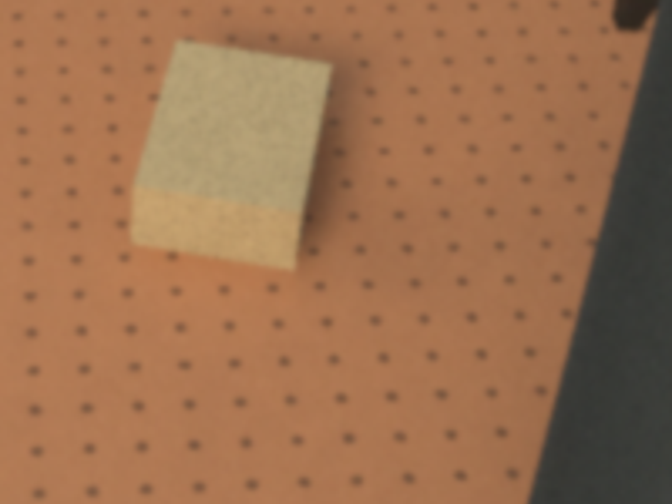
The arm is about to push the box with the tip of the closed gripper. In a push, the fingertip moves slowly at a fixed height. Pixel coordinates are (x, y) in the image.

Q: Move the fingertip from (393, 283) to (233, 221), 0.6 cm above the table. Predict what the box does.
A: It slides, and turns clockwise by about 25° (seen from above).
